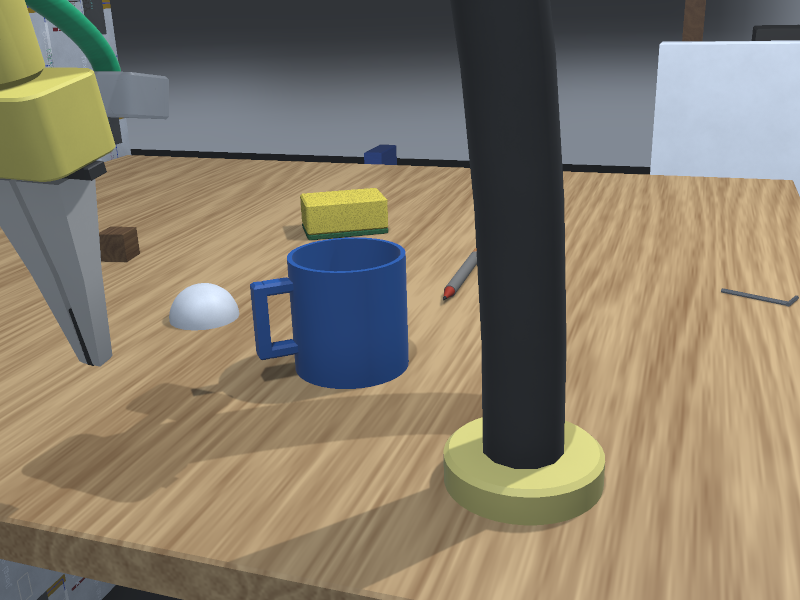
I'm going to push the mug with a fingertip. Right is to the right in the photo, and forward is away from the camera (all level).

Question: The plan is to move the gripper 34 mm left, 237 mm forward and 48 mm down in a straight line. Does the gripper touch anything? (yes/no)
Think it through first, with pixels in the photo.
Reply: Path of the gripper's tip: [96, 360] to [159, 296]
Height above the table: 77 mm to 29 mm
Nothing is in the way.
Answer: no
